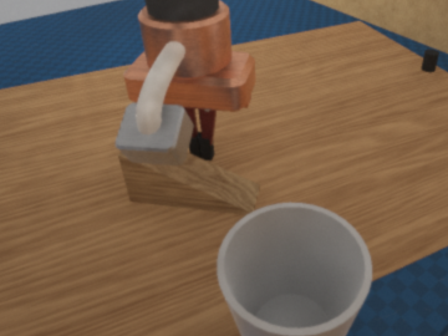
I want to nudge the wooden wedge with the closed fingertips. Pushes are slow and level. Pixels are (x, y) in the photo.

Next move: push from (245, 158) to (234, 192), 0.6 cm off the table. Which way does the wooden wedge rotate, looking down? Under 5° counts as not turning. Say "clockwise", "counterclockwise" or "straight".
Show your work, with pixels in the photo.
In the photo, it goes mostly down.
The center of mass is at (176, 177). Projected to the push's height, it's at (178, 186).
The push's line passes right of the center of mass.
Pushing down, right of the center of mass, turns it clockwise.
Answer: clockwise
